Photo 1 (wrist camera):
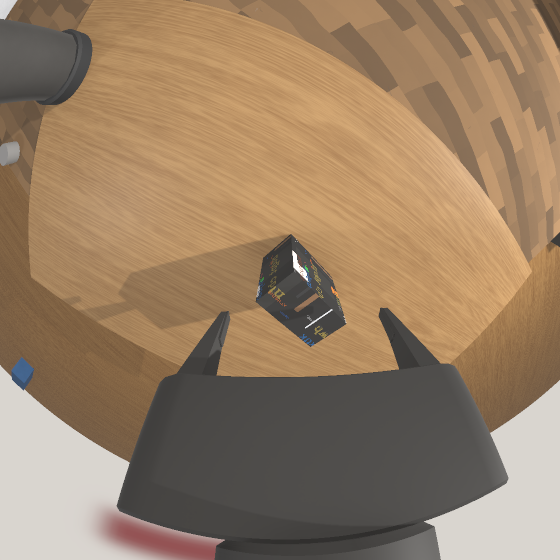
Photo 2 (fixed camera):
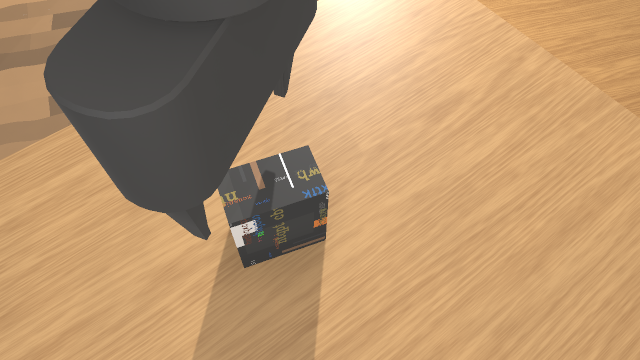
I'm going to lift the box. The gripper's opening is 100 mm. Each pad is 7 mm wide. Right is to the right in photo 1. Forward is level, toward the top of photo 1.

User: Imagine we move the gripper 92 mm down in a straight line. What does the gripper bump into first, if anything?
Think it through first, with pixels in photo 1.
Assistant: Path of the gripper's tip: (306, 314) to (298, 254)
Height above the table: 94 mm to 2 mm
After 80 mm, the body of the gripper hits the box at (255, 301).
Answer: The box
